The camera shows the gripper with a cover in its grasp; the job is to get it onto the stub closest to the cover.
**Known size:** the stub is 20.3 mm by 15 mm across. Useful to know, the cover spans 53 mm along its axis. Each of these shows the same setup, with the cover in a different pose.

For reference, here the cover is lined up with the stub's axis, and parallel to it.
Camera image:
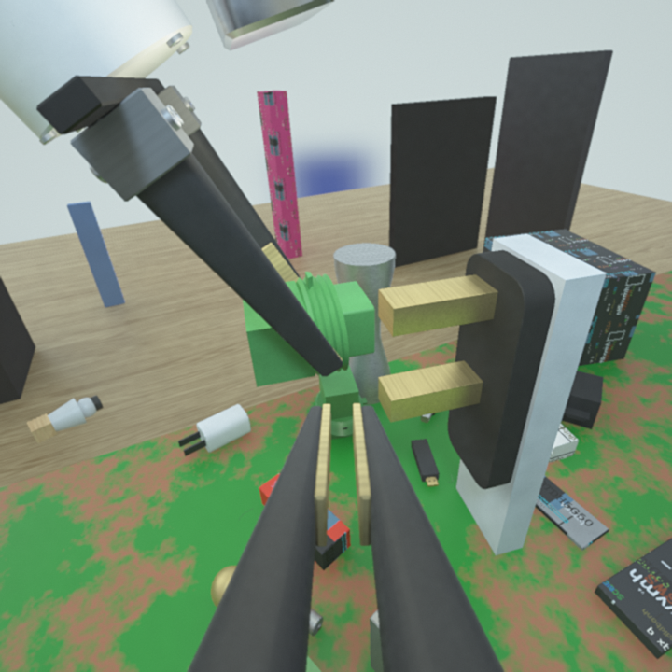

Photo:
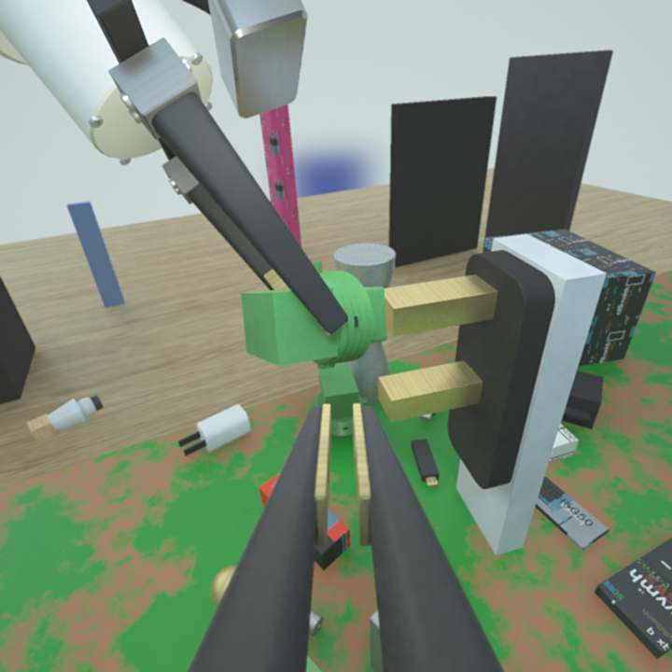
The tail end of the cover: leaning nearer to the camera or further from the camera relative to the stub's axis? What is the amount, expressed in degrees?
nearer, 17.7 degrees

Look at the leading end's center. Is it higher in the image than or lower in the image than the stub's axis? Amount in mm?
higher, 1.2 mm

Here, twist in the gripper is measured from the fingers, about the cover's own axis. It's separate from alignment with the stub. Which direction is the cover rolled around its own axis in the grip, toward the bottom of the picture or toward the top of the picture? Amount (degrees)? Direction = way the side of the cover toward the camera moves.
down, 8.0 degrees

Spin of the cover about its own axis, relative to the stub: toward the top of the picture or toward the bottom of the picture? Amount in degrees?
up, 23.2 degrees

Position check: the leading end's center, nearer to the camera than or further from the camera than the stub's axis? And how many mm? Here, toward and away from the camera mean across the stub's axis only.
further, 1.8 mm

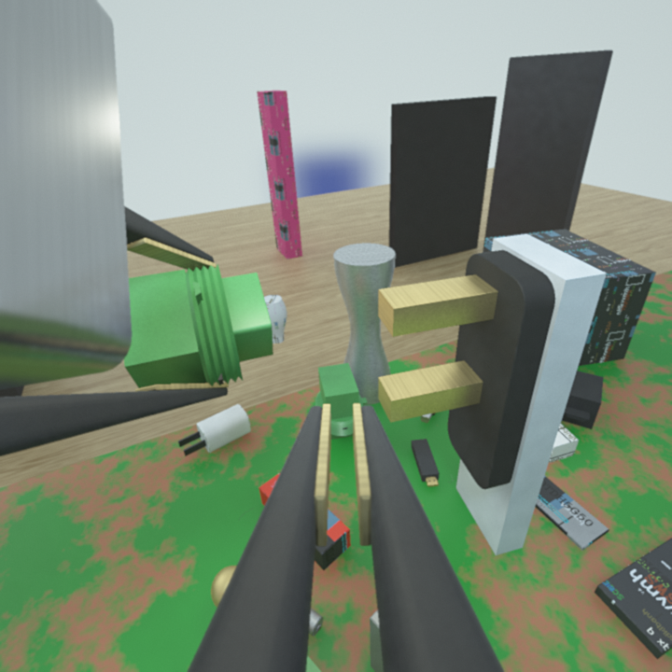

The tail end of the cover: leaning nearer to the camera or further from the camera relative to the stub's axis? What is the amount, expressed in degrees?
nearer, 4.3 degrees

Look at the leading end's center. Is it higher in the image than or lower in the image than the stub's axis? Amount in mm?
higher, 7.9 mm

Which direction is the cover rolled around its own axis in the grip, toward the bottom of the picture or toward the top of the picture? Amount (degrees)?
up, 22.3 degrees

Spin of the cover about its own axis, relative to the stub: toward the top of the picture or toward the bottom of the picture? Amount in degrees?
down, 26.7 degrees

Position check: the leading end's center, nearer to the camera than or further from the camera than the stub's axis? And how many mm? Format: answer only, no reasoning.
nearer, 4.4 mm

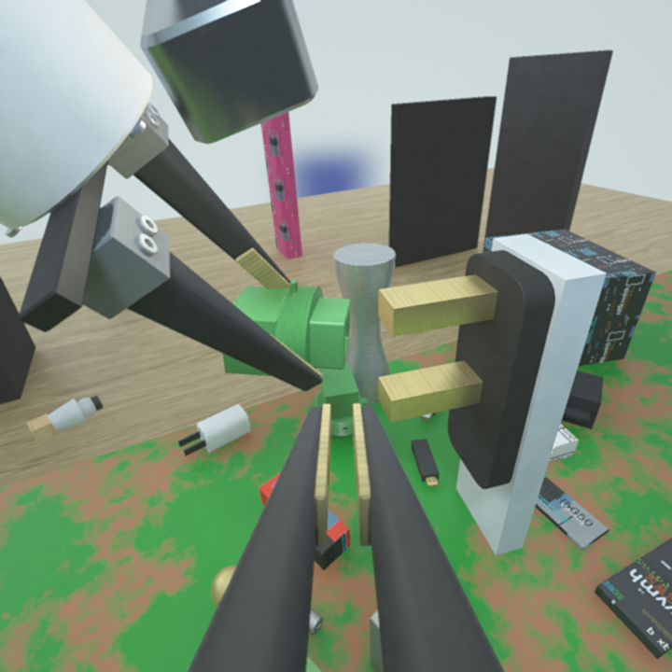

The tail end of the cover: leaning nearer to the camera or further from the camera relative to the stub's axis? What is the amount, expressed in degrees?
further, 16.5 degrees

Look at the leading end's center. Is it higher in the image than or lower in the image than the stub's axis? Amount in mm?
lower, 6.5 mm

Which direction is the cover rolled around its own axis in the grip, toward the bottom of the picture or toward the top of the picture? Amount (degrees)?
up, 24.1 degrees

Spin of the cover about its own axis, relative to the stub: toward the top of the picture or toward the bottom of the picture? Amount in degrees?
up, 5.0 degrees

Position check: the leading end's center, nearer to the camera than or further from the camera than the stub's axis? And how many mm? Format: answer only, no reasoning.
further, 4.4 mm

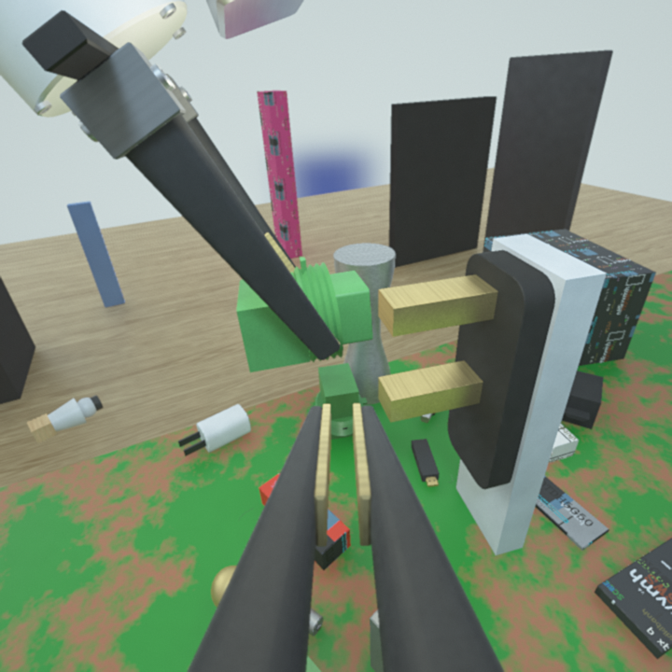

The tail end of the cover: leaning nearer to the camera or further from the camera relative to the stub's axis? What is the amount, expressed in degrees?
further, 3.7 degrees

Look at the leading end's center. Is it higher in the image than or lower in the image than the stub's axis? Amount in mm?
higher, 5.6 mm

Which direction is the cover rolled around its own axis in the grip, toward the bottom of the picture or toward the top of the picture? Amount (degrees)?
up, 2.5 degrees

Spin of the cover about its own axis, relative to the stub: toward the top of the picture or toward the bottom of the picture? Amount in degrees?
up, 6.6 degrees

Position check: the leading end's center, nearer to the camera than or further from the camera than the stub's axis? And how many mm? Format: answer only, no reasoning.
nearer, 4.4 mm

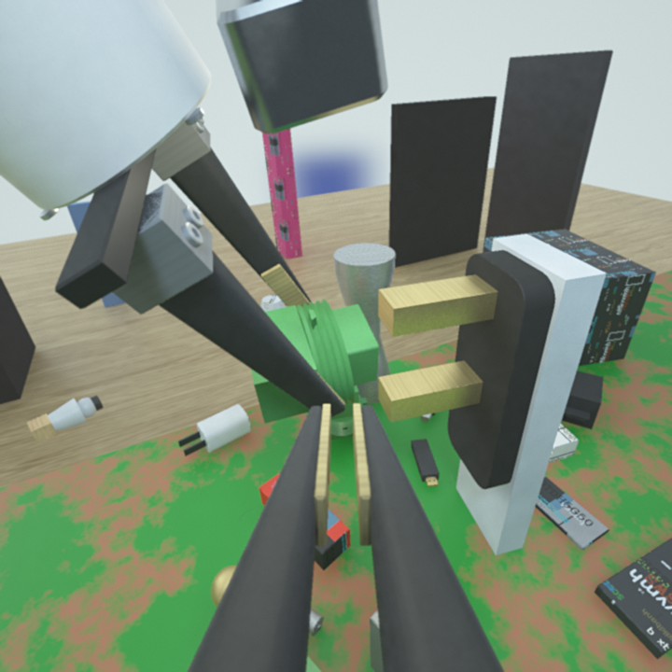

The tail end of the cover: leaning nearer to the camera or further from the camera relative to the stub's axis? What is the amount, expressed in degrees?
further, 0.4 degrees

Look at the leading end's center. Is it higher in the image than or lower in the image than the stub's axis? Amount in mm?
lower, 11.9 mm

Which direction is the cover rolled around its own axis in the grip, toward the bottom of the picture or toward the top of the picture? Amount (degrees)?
down, 0.1 degrees

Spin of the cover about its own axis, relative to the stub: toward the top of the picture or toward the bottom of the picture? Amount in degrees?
down, 13.2 degrees

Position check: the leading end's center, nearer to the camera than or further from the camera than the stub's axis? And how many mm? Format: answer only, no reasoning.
further, 0.6 mm

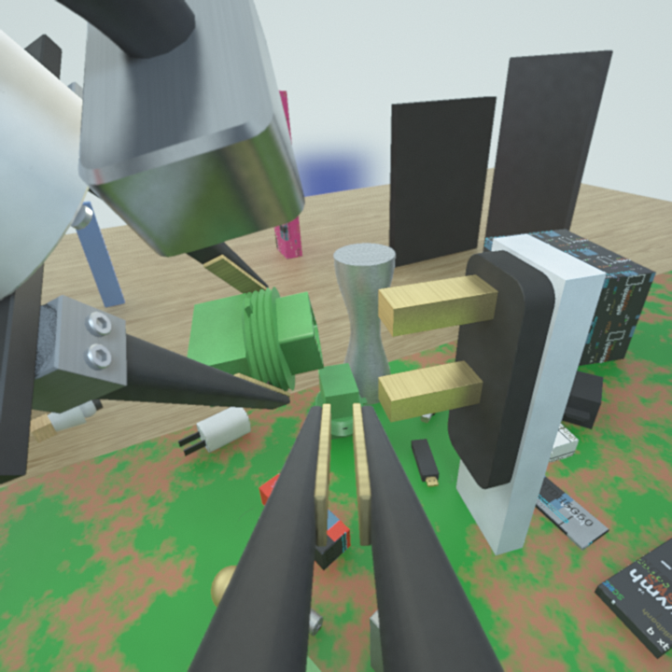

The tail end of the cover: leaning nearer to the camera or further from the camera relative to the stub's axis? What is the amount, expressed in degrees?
further, 11.4 degrees

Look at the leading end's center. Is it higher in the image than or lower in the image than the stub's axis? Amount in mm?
lower, 2.5 mm

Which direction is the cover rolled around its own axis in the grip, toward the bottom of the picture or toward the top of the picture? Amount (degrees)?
up, 19.2 degrees

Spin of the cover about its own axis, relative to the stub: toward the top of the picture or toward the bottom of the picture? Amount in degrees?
down, 13.7 degrees

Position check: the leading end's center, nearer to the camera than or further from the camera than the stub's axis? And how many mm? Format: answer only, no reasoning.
further, 2.1 mm
